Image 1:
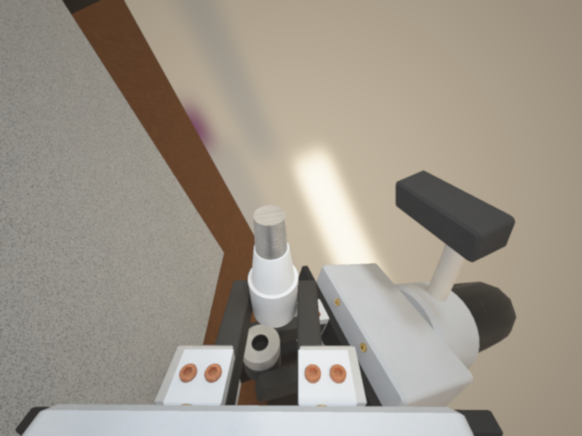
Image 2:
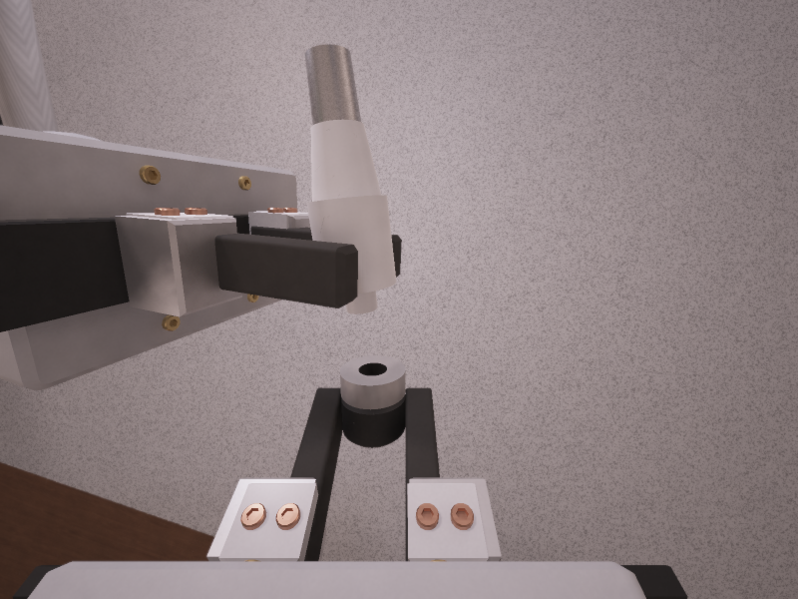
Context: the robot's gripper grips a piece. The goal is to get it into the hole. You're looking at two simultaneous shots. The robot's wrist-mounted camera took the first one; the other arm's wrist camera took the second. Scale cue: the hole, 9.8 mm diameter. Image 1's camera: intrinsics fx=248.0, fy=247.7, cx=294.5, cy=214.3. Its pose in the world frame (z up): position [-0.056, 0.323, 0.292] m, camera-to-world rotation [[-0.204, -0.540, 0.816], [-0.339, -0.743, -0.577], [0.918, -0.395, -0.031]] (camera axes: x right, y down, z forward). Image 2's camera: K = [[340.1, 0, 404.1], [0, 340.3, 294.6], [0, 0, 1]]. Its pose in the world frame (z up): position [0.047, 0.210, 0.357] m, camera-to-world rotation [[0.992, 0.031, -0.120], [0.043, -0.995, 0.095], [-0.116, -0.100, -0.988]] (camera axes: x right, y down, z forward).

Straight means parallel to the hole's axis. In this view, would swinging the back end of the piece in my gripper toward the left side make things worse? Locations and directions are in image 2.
Yes

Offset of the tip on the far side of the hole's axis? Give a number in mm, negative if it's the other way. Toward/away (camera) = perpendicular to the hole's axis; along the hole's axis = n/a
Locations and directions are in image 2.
-9

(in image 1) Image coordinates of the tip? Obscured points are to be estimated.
(275, 314)

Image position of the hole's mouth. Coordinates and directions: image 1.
(260, 342)

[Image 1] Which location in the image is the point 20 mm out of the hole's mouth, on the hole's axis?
(256, 321)

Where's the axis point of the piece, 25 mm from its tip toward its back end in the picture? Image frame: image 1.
(273, 285)

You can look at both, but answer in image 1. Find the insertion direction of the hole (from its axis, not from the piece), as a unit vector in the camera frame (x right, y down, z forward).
[0.00, 0.83, 0.55]

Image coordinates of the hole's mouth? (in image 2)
(372, 369)

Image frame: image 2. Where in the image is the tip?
(362, 309)

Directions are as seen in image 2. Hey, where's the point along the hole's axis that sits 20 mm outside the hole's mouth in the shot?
(371, 313)

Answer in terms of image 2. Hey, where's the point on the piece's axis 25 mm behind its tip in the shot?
(350, 223)

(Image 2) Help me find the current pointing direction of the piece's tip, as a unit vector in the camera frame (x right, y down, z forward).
[0.10, 0.97, 0.24]

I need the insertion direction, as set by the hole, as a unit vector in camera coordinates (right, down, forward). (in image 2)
[0.00, 0.97, 0.25]

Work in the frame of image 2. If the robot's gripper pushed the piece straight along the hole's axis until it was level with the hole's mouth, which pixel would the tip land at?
(364, 383)

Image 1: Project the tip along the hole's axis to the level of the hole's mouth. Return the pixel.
(277, 339)

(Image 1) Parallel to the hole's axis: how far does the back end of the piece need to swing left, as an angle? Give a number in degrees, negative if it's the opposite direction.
0
